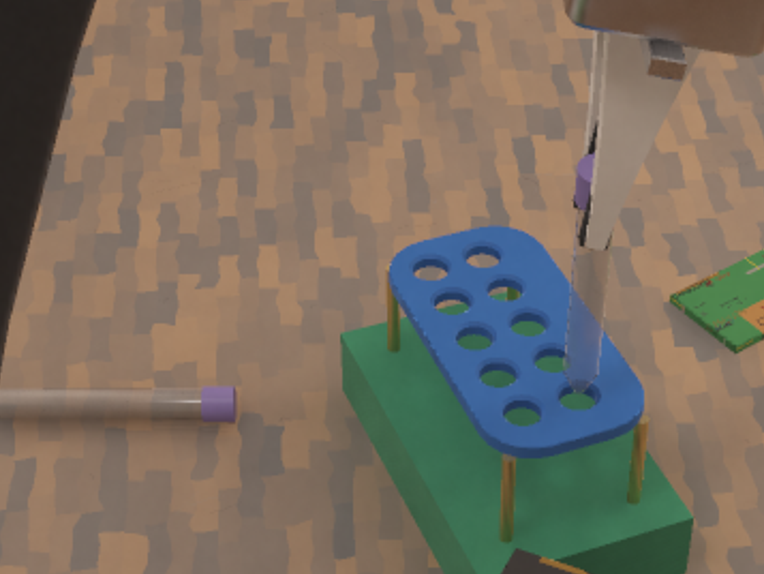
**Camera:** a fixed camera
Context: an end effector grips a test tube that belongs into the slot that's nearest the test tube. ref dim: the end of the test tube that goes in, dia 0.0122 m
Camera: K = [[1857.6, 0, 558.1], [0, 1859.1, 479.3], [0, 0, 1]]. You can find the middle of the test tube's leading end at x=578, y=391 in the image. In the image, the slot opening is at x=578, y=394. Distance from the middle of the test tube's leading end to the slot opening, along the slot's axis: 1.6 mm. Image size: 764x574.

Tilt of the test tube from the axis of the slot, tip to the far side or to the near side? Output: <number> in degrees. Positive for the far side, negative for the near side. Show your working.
If it were straight, the test tube would be seen about 48° from end-on
It's seen about 42° from end-on
Its top leans 48 - 42 = 6° to the near side, so its tip points to the far side
So: 6

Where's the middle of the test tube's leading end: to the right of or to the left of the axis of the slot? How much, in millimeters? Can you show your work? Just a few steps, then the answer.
Tip at x=578, y=391, slot at x=578, y=394
Gap along the axis ≈ 1.6 mm
Pushed straight in, it lands at x=578, y=395
Its miss has a component of 0.2 px right
Scale that way ≈ 2.81 px/mm
Offset = 0.2 / 2.81 = 0.1 mm
So: Right, 0.1 mm

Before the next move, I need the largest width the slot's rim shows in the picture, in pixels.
38 px

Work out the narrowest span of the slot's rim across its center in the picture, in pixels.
26 px

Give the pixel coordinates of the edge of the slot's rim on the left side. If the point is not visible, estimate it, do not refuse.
x=559, y=393

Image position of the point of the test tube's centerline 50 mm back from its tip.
x=588, y=291

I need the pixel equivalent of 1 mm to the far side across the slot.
1.9

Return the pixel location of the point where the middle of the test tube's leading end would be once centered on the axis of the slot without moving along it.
x=578, y=391
